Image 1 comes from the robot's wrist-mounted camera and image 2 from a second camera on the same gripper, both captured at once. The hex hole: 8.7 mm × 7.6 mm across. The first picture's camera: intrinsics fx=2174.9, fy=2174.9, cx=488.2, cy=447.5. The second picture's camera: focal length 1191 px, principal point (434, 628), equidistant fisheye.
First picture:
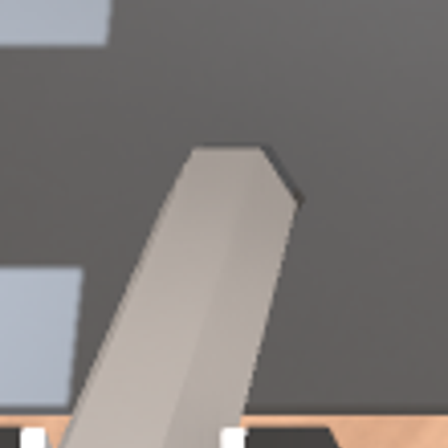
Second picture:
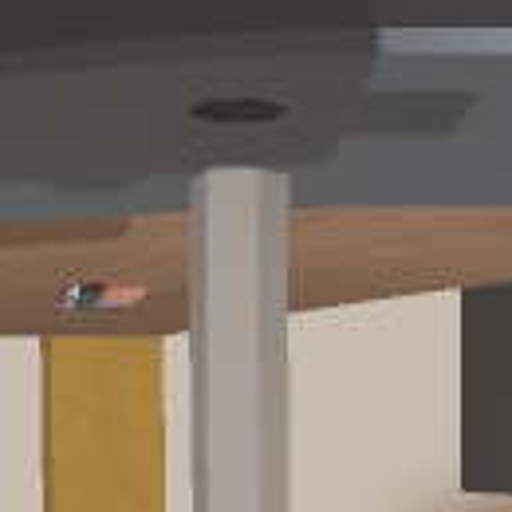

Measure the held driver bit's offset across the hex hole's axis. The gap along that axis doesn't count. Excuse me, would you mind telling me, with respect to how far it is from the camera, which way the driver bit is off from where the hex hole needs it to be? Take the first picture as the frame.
Too near the camera
